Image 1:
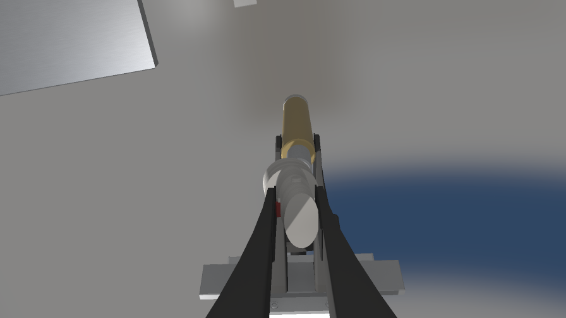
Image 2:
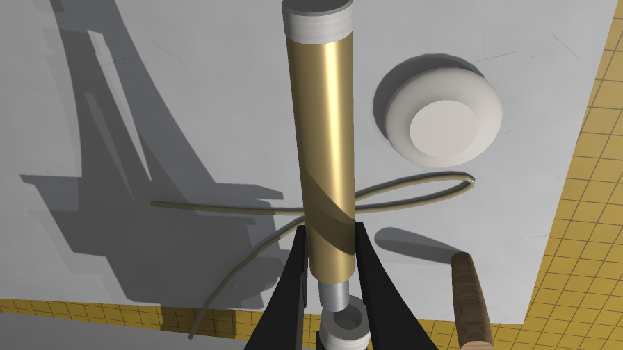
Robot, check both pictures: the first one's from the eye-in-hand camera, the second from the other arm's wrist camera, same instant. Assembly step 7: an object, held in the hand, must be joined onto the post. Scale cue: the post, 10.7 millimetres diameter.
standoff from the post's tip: 0.0103 m
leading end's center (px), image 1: (288, 181)
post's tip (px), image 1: (299, 171)
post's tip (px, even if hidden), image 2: (334, 300)
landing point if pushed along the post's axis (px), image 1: (288, 171)
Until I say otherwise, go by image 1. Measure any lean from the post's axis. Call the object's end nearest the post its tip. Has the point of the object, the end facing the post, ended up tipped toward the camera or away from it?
Away from it
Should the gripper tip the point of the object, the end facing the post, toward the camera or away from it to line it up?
Toward the camera
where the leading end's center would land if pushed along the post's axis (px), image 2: (347, 300)
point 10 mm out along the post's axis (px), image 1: (299, 180)
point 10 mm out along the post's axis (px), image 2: (335, 316)
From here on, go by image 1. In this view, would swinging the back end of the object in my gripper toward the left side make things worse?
No
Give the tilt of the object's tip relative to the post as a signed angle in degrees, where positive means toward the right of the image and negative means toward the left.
-7°
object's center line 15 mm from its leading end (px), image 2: (343, 337)
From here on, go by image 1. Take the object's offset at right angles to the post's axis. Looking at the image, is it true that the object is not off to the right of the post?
Yes
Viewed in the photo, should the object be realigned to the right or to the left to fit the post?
Right
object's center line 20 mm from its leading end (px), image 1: (294, 201)
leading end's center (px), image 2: (347, 316)
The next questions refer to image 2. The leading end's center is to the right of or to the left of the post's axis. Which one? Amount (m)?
0.0046 m right
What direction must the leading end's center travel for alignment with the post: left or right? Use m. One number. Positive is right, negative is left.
-0.0046
